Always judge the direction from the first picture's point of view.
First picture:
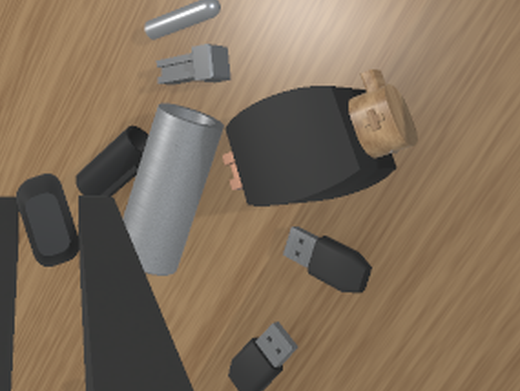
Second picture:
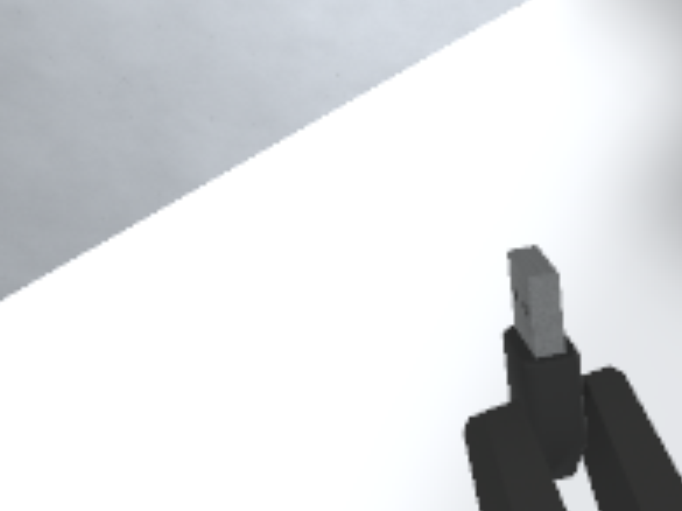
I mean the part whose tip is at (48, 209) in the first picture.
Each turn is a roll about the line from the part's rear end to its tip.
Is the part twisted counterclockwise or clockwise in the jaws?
Counterclockwise
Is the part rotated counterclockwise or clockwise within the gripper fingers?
Counterclockwise
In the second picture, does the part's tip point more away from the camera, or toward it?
Toward
